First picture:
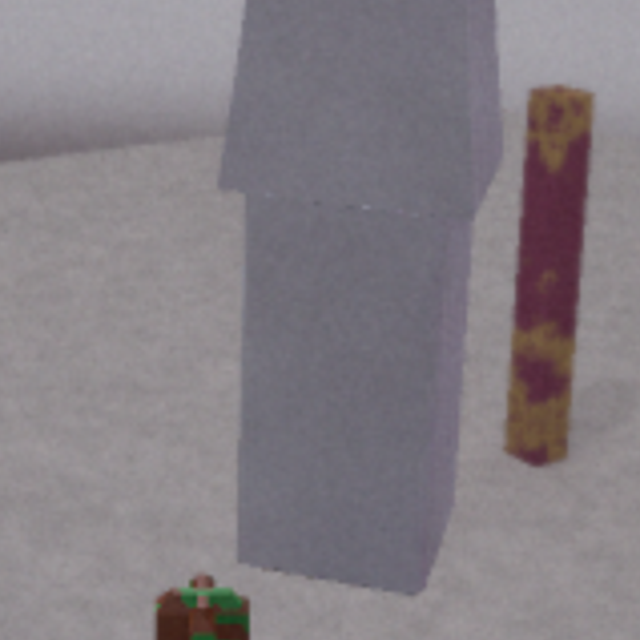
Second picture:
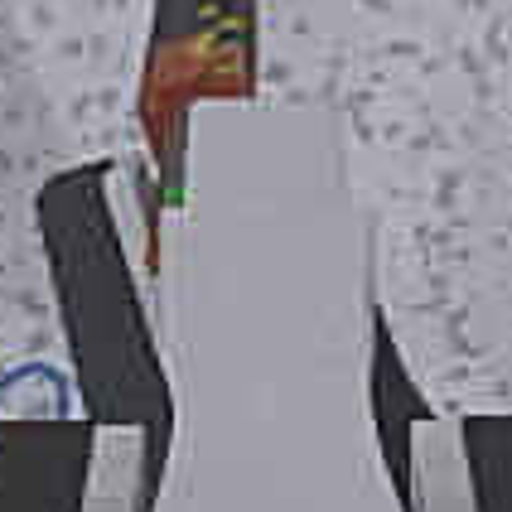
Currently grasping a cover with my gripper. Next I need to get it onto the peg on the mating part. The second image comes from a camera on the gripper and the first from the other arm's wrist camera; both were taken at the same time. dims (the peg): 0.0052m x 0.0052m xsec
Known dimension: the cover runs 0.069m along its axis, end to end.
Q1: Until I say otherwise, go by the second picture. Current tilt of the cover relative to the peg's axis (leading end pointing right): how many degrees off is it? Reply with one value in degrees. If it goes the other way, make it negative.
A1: -0.7
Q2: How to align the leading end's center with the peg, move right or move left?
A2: left
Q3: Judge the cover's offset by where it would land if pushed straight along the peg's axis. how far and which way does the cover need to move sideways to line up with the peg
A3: 5.8 mm left
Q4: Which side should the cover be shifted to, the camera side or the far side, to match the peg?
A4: The far side, 8.1 mm.
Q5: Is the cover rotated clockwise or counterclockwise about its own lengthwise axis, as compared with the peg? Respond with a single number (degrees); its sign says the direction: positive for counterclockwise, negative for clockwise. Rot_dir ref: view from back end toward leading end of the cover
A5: -17.3
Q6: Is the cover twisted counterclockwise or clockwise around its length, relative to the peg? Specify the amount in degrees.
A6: clockwise, 17.3°
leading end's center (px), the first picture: [347, 534]
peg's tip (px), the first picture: [202, 590]
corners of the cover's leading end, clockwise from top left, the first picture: [281, 474], [455, 503], [422, 601], [232, 566]
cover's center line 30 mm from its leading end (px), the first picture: [371, 32]
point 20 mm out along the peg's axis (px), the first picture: [202, 253]
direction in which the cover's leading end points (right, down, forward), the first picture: [-0.01, 0.94, 0.33]
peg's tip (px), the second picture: [179, 264]
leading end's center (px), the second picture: [264, 167]
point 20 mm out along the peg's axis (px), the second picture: [167, 380]
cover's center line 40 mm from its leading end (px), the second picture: [271, 407]
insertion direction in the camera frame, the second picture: [-0.01, -0.22, 0.98]
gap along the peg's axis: 0.2 mm
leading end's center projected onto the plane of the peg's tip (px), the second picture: [264, 166]
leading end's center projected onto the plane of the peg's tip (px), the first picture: [347, 537]
